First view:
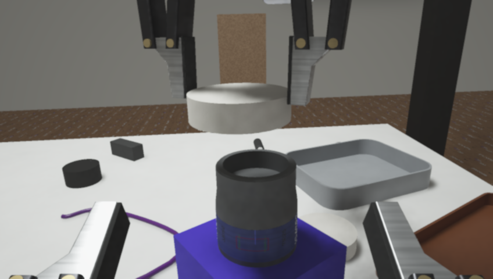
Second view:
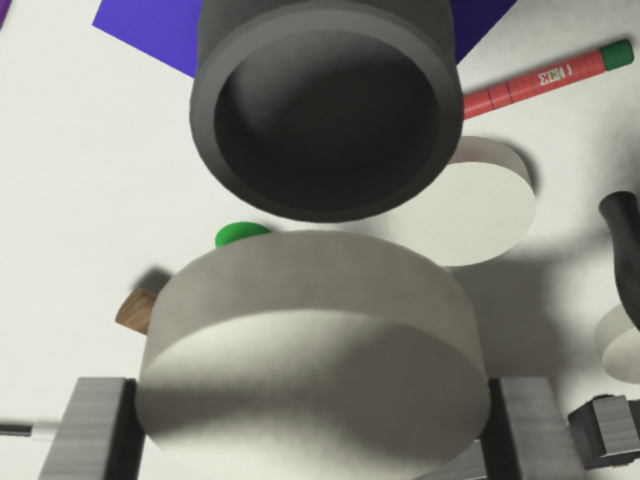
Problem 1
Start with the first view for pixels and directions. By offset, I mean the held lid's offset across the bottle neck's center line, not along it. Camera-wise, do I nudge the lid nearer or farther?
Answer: farther
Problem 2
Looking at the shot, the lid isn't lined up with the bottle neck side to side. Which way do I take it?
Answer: Right
